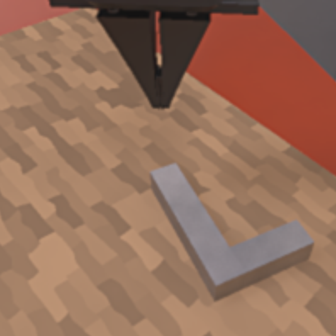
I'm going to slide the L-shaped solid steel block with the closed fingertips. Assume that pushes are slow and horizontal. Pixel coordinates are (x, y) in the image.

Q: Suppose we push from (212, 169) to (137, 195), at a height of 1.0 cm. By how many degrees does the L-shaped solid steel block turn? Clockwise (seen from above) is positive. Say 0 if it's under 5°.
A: -31
